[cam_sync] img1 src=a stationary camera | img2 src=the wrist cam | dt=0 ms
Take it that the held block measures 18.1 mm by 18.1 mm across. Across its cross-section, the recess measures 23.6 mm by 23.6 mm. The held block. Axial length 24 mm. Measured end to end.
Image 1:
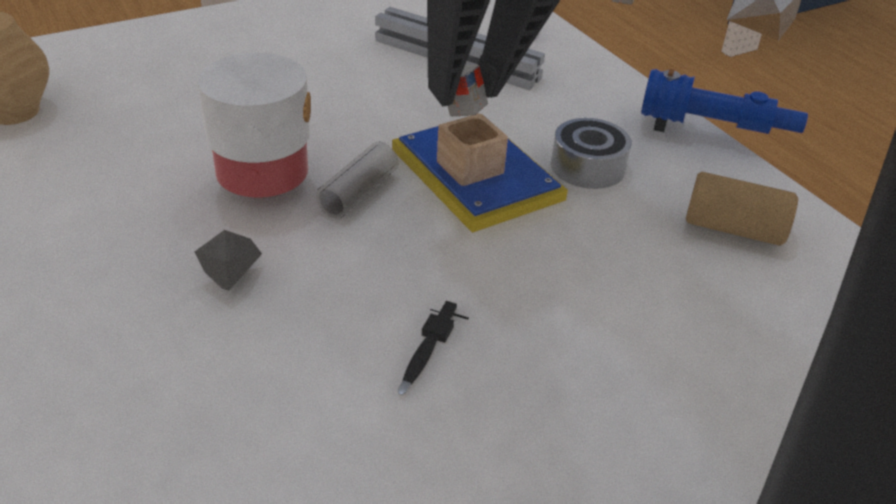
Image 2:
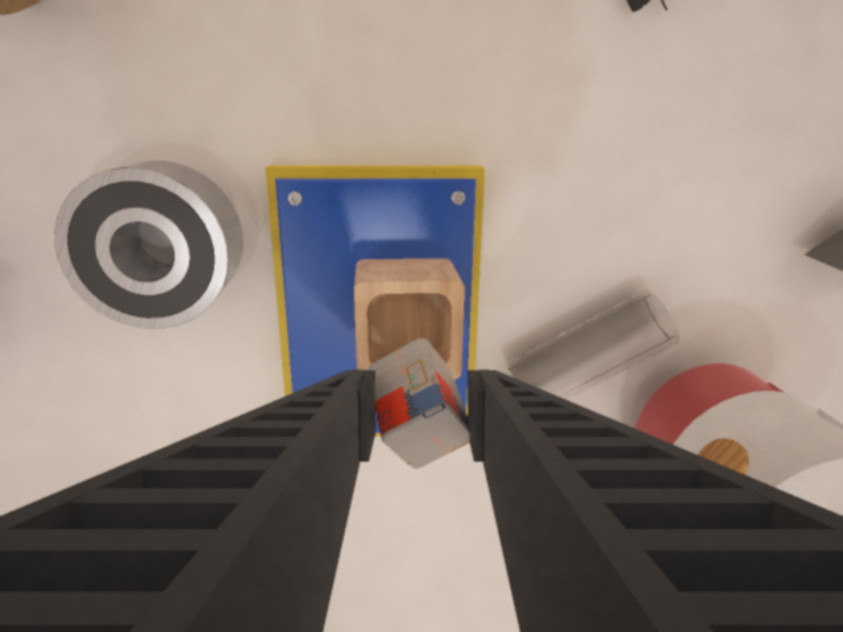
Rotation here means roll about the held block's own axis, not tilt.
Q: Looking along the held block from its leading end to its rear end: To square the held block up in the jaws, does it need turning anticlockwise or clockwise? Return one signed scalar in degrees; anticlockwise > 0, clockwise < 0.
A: 28

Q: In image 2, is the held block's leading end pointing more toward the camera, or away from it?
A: away

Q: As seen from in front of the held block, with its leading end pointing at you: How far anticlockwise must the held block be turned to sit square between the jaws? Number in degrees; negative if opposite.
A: 28

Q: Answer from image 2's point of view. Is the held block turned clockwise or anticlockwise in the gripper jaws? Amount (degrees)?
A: anticlockwise, 28 degrees

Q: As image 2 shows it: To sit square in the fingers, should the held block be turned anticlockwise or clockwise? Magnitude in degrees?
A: clockwise, 28 degrees
